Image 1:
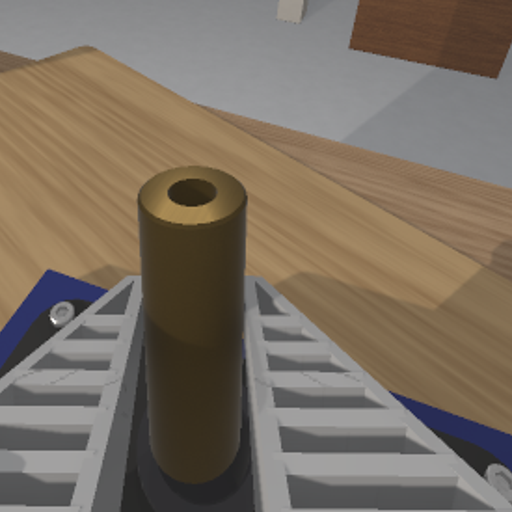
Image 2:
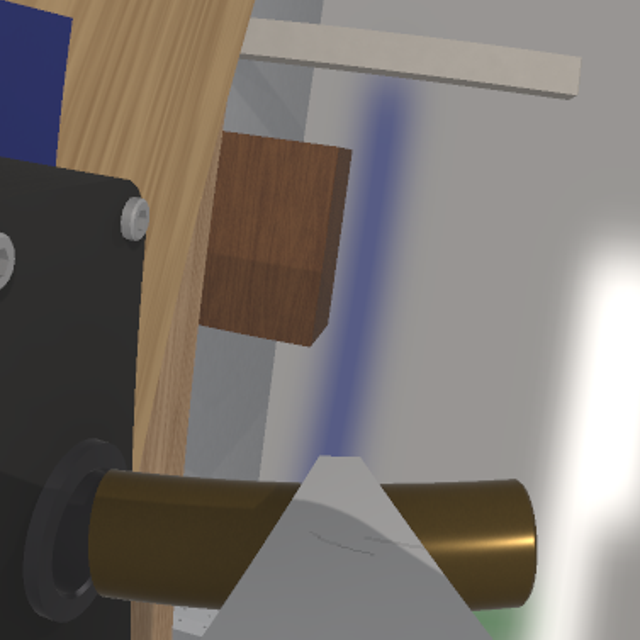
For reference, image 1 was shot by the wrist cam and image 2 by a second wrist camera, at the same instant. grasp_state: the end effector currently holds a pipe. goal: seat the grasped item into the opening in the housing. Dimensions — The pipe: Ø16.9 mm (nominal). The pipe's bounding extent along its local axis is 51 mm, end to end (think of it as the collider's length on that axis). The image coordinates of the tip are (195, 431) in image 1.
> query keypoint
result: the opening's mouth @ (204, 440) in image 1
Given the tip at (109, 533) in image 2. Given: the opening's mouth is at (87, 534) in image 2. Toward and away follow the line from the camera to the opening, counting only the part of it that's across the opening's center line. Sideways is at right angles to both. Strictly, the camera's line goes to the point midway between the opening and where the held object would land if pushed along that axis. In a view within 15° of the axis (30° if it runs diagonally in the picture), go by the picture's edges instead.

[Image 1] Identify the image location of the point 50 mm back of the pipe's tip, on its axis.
(192, 197)
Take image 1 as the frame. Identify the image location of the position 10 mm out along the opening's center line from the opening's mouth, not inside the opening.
(207, 413)
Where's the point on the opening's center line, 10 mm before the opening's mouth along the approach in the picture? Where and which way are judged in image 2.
(158, 557)
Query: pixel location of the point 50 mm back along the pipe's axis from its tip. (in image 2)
(512, 543)
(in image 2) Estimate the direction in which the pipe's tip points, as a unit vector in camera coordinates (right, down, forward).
[-1.00, -0.02, -0.01]
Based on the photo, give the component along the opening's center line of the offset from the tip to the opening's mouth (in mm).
3.5 mm
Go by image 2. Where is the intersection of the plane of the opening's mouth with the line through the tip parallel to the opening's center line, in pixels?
(85, 525)
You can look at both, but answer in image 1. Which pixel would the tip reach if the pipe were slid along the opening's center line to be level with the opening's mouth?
(194, 440)
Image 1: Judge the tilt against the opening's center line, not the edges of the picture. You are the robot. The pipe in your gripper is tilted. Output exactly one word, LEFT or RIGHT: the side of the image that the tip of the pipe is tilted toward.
RIGHT
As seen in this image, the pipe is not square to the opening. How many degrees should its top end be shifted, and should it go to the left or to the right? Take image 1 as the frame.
4 degrees, to the right
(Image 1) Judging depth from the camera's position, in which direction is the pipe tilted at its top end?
Away from the camera's position
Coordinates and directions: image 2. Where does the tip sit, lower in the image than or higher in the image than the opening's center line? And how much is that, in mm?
Higher, 1.0 mm
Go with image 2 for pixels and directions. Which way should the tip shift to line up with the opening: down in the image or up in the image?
Down
